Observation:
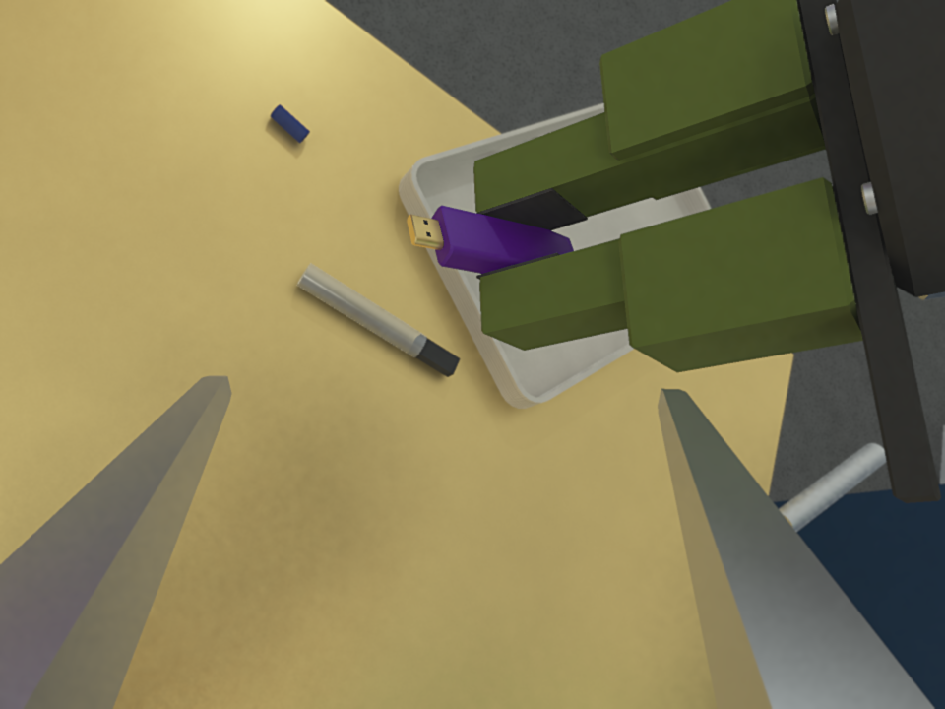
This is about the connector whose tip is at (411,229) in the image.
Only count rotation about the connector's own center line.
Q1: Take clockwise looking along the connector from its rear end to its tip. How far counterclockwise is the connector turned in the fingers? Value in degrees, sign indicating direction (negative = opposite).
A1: -18.8
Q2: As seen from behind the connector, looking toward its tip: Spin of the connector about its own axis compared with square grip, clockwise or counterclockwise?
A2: clockwise
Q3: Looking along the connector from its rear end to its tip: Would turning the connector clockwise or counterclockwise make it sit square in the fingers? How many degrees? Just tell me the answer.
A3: 18.8 deg counterclockwise
